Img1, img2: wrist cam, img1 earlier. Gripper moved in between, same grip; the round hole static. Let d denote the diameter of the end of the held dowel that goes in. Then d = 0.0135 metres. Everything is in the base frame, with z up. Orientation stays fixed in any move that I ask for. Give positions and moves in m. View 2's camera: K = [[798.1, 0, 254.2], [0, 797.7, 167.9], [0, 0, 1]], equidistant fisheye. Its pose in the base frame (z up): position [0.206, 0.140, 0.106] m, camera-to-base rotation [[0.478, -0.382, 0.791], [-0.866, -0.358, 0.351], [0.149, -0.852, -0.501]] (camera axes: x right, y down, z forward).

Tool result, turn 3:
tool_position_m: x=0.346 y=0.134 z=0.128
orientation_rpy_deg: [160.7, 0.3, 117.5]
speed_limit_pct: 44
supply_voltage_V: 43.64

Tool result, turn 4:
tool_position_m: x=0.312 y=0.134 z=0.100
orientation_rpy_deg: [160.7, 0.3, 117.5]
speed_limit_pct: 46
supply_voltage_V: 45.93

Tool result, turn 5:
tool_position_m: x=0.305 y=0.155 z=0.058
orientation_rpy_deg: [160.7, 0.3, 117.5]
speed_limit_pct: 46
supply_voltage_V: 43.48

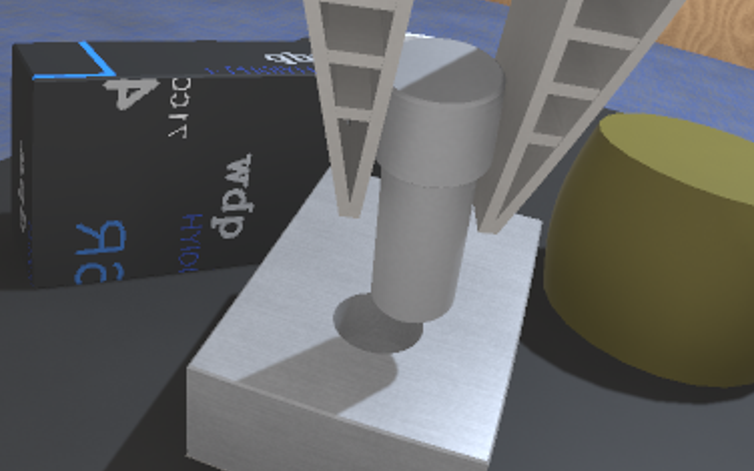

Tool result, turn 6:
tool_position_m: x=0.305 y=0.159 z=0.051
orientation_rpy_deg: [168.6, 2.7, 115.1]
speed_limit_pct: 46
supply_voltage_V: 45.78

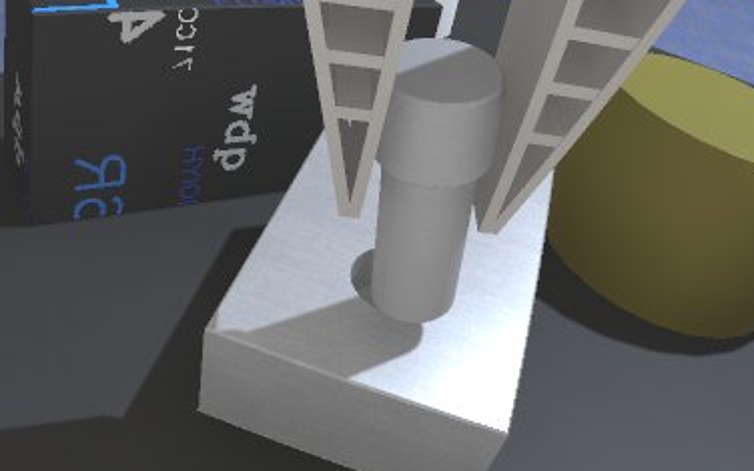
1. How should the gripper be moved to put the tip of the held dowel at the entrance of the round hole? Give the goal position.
x=0.312 y=0.164 z=0.049

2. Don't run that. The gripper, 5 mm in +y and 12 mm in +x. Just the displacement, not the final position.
x=0.012 y=0.005 z=0.000

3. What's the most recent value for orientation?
[168.6, 2.7, 115.1]
